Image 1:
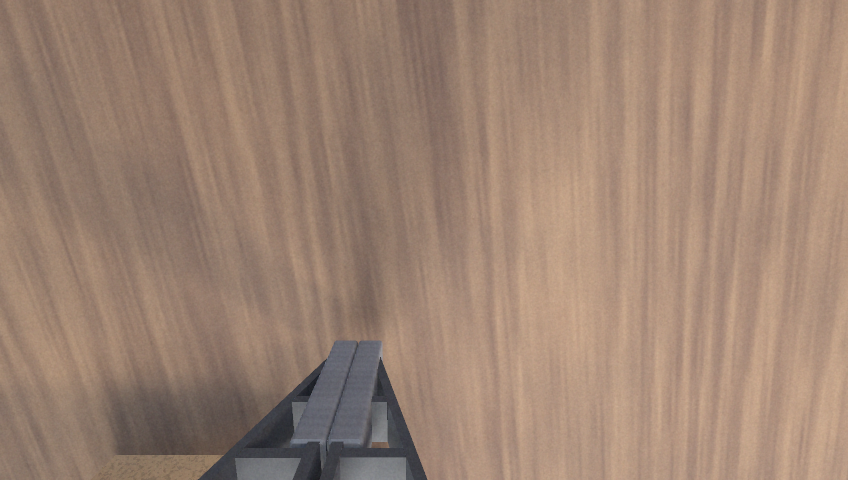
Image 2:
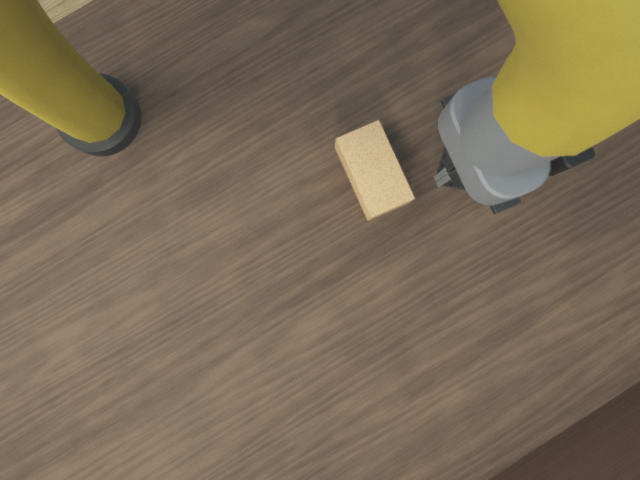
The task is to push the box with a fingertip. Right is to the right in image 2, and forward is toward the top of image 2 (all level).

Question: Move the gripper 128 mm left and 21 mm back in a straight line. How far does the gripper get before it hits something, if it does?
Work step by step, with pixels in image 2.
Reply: Path of the gripper's tip: (440, 179) to (325, 198)
Height above the table: 9 mm to 9 mm
After 37 mm, a finger hits the box at (402, 186).
Answer: About 37 mm
